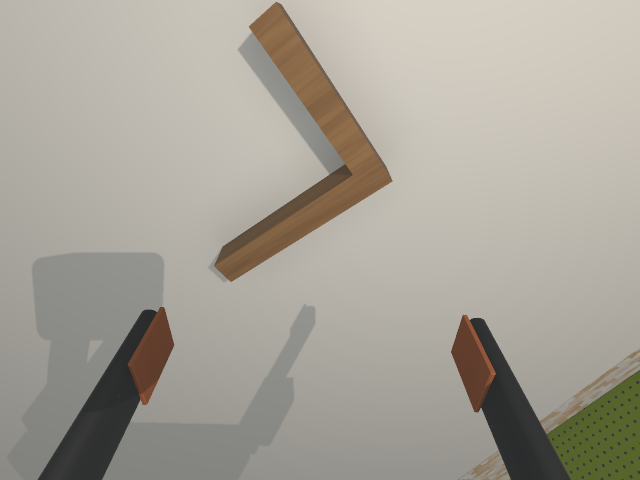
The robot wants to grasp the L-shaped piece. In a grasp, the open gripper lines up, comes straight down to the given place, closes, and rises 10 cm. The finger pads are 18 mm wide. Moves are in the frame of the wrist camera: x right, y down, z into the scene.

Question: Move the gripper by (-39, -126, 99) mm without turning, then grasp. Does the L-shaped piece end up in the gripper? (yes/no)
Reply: no

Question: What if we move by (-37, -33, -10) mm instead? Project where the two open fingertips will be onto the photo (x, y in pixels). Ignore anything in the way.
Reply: (39, 228) and (351, 237)
